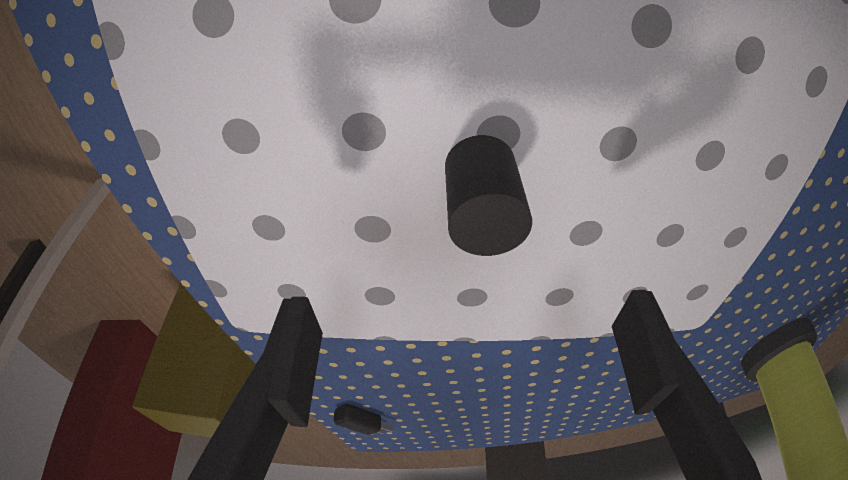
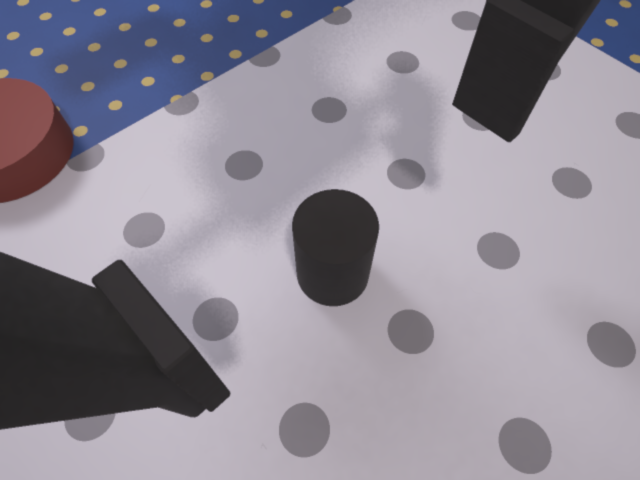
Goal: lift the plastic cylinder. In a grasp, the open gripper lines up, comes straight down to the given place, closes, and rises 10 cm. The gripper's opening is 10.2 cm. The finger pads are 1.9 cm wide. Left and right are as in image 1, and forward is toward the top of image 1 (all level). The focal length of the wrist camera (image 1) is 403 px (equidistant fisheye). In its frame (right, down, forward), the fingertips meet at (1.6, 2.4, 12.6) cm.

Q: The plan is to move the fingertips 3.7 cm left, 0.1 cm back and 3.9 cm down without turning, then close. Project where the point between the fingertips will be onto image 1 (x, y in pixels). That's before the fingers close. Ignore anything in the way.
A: (368, 232)

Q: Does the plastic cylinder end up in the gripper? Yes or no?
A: No

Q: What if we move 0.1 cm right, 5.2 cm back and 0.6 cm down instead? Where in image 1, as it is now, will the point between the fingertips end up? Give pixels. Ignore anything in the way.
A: (463, 370)

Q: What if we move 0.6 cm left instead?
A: (455, 315)

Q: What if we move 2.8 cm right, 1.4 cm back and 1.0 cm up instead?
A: (553, 359)

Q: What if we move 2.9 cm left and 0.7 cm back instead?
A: (385, 327)
